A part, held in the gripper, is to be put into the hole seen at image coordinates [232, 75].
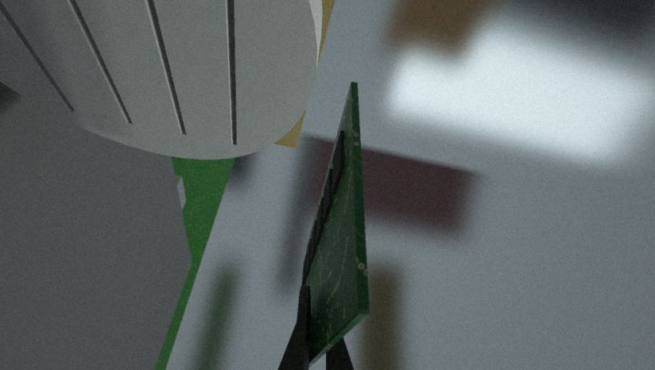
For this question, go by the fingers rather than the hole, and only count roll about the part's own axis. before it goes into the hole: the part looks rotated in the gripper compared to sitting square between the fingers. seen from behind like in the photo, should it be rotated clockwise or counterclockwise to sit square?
counterclockwise

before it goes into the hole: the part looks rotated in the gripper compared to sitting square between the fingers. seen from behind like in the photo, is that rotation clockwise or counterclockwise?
clockwise

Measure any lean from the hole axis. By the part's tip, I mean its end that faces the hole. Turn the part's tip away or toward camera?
toward

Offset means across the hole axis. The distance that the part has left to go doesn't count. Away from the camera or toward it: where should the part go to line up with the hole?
Toward it

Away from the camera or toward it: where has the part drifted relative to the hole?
Away from it

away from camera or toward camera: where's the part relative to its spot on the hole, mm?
away from camera, 3.4 mm

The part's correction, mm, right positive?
-41.9 mm

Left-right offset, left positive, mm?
-41.9 mm

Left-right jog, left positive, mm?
41.9 mm

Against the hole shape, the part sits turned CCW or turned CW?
CCW

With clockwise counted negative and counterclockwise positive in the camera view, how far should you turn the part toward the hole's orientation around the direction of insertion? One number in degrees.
-5°

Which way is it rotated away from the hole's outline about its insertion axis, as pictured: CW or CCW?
CCW
